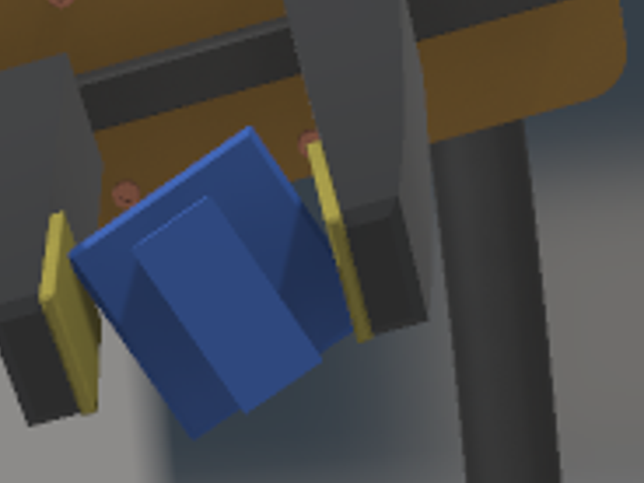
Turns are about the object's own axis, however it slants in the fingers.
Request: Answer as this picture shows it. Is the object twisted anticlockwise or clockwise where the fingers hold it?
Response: Anticlockwise
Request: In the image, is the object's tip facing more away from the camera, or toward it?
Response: Toward
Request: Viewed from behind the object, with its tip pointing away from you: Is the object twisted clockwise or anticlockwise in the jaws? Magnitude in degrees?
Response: Clockwise, 19°
